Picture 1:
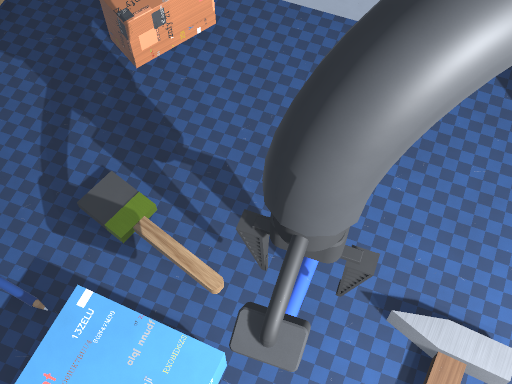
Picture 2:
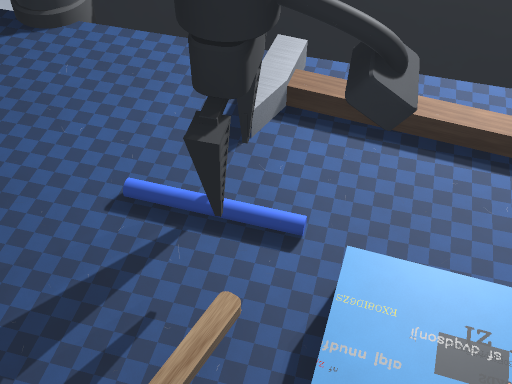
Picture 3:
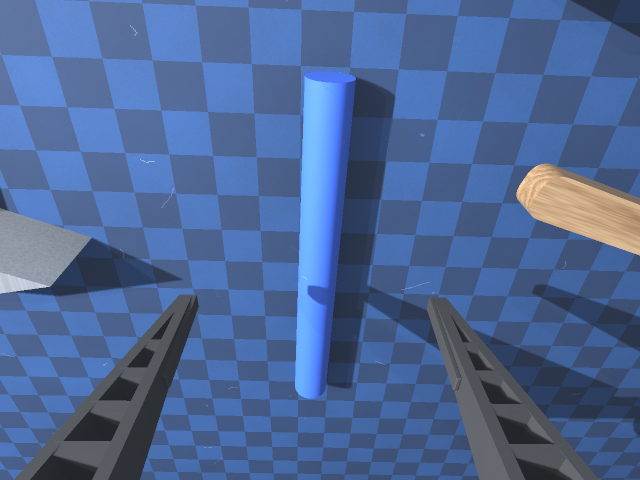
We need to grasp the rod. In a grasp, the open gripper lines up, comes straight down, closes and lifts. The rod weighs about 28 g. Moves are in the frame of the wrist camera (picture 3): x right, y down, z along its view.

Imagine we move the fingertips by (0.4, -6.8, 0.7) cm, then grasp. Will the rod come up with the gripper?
Yes.

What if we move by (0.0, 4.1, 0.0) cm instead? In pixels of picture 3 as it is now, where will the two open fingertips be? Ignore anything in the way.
(198, 432) and (427, 434)

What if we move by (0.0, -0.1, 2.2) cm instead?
(215, 287) and (410, 289)

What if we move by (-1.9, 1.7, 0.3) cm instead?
(140, 352) and (365, 355)

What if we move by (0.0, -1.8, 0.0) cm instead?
(198, 243) and (427, 247)

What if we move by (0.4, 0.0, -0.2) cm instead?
(209, 301) and (442, 304)

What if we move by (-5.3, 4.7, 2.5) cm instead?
(77, 415) and (270, 416)
